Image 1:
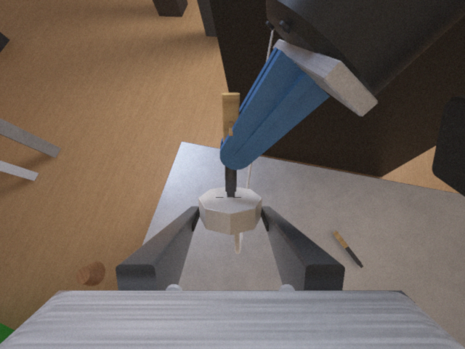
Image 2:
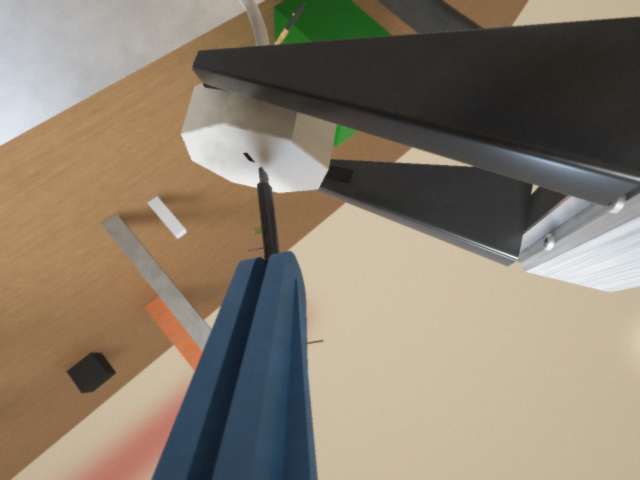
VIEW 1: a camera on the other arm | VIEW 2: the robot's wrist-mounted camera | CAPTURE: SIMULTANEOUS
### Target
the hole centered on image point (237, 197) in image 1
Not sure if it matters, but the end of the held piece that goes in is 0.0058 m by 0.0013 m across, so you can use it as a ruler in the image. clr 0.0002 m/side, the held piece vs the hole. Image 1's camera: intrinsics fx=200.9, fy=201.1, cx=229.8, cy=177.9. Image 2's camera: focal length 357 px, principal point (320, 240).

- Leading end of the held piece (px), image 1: (230, 196)
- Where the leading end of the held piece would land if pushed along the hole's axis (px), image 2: (264, 165)
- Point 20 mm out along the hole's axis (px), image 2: (233, 219)
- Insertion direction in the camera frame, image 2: [0.17, -0.96, 0.22]
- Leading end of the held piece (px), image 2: (262, 171)
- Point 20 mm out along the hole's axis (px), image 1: (237, 171)
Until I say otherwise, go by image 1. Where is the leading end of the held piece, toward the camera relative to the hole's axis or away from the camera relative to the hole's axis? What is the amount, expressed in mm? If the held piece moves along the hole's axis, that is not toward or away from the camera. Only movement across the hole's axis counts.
Toward, 3.4 mm
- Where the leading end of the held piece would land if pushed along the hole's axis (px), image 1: (230, 199)
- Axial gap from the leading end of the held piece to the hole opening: 2.0 mm
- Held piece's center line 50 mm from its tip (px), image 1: (230, 132)
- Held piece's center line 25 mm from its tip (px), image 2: (271, 247)
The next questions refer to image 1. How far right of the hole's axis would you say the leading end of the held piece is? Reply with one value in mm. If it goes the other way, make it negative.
-4.7
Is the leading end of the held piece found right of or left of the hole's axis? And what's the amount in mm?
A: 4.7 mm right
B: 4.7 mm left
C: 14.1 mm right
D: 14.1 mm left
B
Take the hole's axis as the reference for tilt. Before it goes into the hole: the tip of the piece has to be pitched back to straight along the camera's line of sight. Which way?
Toward the lens
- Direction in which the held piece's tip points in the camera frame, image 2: [-0.15, -0.95, 0.28]
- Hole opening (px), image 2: (248, 157)
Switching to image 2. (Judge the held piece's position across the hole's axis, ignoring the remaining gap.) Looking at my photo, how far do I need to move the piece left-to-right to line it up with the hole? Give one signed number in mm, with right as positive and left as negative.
-5.1 mm
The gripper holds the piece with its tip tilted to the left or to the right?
The tip is tilted to the left.
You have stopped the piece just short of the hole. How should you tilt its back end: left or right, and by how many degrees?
Left, 17°
